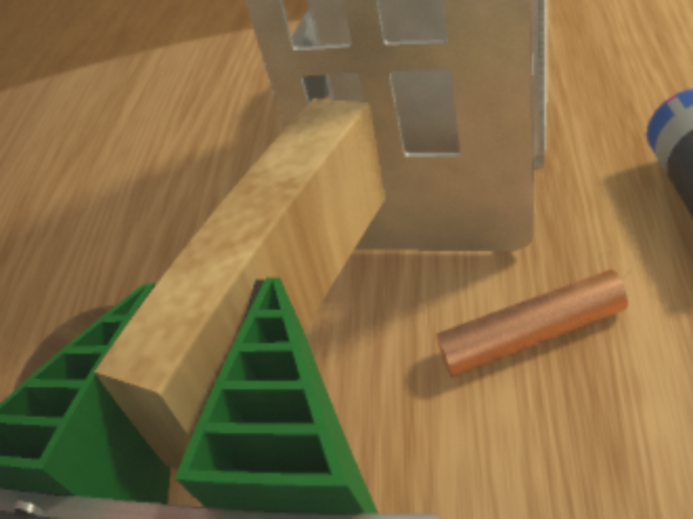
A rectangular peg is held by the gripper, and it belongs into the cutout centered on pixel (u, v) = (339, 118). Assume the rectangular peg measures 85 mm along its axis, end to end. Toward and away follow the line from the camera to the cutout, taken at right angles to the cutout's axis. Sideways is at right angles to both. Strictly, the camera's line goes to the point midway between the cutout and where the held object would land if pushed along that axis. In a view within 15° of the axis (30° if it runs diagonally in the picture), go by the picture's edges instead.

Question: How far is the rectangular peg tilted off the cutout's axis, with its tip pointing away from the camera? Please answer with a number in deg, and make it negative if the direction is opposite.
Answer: 1
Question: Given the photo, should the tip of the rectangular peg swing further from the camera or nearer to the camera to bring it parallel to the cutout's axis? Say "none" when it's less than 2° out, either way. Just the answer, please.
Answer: none
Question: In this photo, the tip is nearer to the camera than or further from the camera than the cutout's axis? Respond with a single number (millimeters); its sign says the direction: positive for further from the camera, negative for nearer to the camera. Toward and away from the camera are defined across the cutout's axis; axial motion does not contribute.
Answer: -8.7
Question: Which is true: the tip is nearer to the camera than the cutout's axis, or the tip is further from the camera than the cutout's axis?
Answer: nearer
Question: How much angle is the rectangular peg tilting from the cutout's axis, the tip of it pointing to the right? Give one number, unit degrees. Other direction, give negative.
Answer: 13
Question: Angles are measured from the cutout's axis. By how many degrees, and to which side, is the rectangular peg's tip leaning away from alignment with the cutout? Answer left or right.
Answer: 13 degrees, right
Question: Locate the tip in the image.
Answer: (349, 151)
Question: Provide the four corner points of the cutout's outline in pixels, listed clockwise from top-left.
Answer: (299, 76), (358, 72), (376, 157), (323, 158)
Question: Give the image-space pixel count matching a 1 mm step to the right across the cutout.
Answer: 3.5
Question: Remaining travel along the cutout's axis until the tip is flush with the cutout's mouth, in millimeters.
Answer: 20.5 mm
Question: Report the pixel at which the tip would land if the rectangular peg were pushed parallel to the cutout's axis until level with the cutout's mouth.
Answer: (366, 102)
